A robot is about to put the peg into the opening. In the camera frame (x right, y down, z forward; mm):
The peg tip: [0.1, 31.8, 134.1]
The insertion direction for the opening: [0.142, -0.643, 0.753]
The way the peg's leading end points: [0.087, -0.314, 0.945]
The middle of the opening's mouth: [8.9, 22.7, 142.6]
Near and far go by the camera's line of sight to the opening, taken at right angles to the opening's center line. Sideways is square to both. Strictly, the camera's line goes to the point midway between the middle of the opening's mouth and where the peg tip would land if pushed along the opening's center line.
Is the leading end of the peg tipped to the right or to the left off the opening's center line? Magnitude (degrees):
Left, 1°

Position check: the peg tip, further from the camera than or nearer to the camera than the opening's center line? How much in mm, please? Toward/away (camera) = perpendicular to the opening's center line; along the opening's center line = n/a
Further, 2 mm

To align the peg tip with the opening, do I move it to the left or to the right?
Right

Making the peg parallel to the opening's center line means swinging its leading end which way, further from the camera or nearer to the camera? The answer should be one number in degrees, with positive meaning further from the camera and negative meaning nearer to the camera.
-22
